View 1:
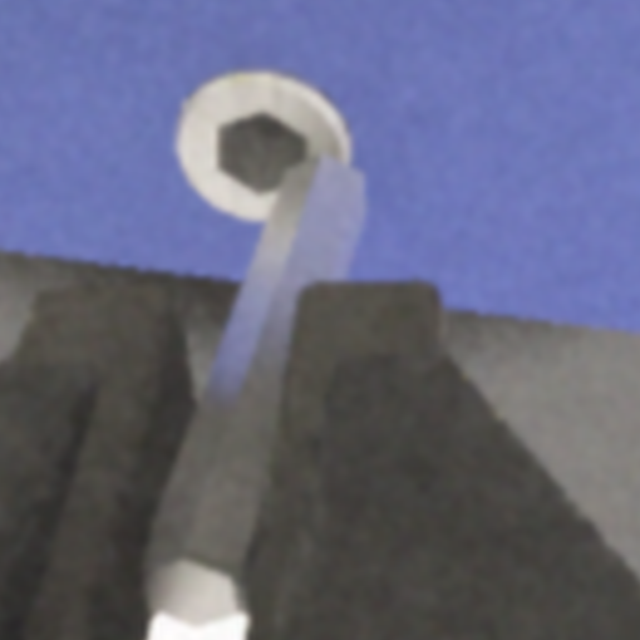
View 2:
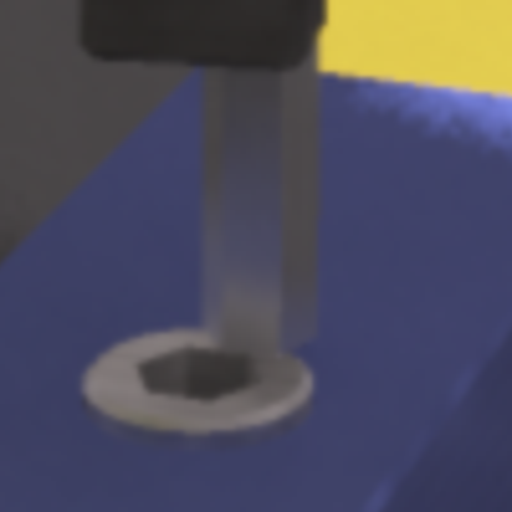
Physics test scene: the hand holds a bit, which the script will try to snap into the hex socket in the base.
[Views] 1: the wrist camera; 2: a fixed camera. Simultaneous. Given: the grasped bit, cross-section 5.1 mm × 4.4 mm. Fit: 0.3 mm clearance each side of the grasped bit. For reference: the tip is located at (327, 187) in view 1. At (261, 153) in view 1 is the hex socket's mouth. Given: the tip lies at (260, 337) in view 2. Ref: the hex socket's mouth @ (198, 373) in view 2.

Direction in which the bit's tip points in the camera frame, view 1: [0.04, -0.56, 0.83]
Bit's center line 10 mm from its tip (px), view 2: (261, 132)
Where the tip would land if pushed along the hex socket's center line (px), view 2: (260, 343)
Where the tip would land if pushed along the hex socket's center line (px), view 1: (328, 184)
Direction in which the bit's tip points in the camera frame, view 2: [-0.04, 0.88, 0.47]
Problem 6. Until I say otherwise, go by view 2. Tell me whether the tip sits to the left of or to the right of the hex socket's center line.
Right
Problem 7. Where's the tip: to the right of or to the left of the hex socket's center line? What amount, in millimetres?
Right, 3 mm
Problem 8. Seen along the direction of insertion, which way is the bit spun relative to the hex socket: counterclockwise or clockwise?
It's spun counterclockwise.
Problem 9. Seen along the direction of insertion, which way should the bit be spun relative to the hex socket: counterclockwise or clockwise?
It should be spun clockwise.
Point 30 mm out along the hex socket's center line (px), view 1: (147, 529)
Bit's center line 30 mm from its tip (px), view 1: (197, 575)
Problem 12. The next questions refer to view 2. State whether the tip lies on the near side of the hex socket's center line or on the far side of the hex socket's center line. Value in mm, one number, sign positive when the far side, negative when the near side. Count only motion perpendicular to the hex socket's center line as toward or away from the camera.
+3
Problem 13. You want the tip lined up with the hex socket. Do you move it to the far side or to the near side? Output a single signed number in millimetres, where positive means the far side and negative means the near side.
-3
